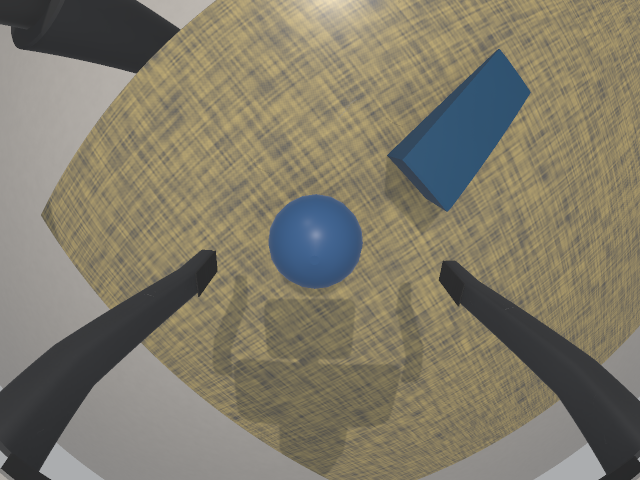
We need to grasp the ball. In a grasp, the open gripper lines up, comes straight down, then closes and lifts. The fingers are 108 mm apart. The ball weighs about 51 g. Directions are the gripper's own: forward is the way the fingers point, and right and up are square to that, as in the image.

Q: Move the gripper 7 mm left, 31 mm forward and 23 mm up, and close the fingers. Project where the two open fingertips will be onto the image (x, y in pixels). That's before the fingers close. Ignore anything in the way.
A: (220, 199) and (415, 208)

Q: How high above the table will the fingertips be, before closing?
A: 35 mm

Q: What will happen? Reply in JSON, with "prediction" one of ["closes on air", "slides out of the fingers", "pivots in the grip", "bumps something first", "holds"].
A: {"prediction": "slides out of the fingers"}

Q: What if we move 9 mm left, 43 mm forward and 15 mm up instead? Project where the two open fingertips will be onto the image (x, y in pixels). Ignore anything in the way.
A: (223, 209) and (404, 217)

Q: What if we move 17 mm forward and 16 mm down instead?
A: (229, 274) and (424, 282)

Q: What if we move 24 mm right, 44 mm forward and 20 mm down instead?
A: (278, 264) and (444, 270)

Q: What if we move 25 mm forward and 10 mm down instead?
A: (231, 260) and (421, 268)

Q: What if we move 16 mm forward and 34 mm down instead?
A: (231, 304) and (418, 311)

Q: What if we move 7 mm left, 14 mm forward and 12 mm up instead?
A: (211, 227) and (423, 237)

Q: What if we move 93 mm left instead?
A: (77, 249) and (246, 262)

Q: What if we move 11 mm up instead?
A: (215, 239) and (444, 250)
